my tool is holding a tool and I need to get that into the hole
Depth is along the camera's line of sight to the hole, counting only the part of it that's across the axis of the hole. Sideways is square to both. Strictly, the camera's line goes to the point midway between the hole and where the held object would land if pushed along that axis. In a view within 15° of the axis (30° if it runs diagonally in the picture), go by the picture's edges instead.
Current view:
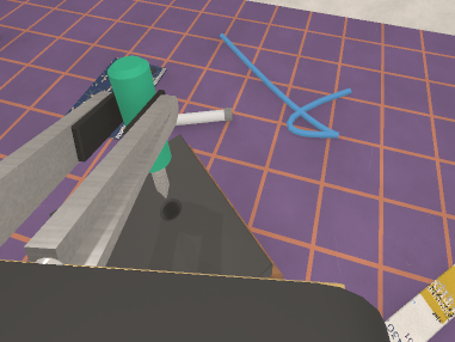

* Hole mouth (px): [170, 209]
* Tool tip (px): [166, 197]
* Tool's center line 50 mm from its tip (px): [142, 114]
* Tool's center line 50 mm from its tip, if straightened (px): [132, 139]
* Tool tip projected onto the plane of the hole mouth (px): [171, 207]
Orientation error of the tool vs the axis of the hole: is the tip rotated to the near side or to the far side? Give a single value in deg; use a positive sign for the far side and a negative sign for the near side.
-10
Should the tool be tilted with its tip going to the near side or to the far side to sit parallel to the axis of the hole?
Far side
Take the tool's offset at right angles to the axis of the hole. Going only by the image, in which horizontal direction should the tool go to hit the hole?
Leftward
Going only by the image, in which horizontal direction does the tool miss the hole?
Rightward
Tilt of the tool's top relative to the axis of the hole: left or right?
Right
